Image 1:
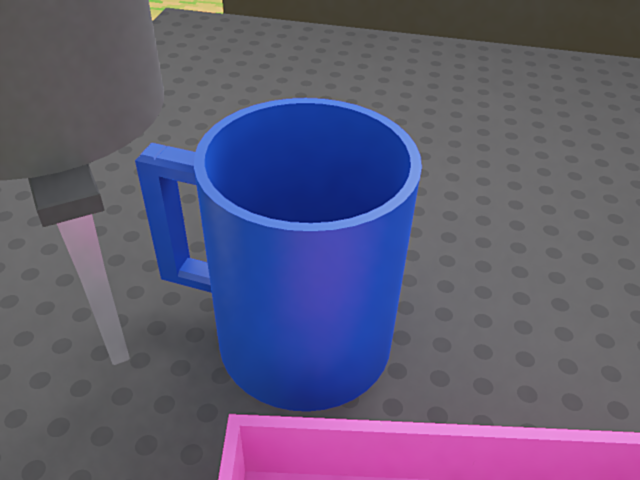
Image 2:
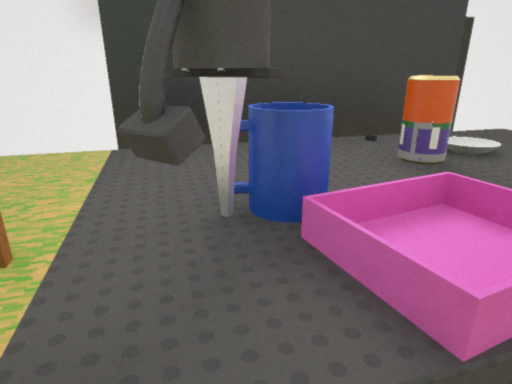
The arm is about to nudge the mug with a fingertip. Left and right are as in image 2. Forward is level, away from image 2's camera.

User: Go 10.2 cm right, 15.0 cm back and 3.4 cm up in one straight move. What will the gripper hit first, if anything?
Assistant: Nothing
